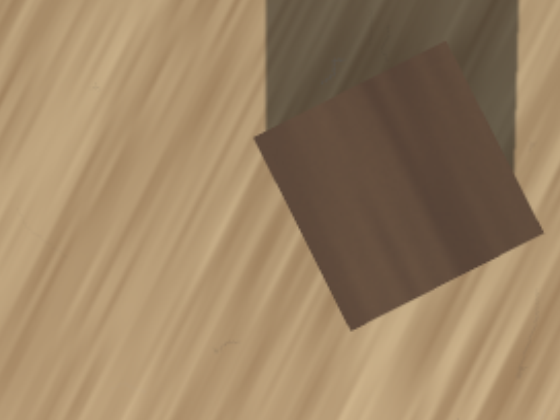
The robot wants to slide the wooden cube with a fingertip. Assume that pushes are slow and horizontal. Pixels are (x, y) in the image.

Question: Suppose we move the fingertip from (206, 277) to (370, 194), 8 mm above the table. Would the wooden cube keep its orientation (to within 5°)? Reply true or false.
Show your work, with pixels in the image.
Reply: In the image, it goes mostly right.
The center of mass is at (393, 184).
The push's line passes through the center of mass.
Pushing right, through the center of mass, slides it with almost no turn.
Answer: true
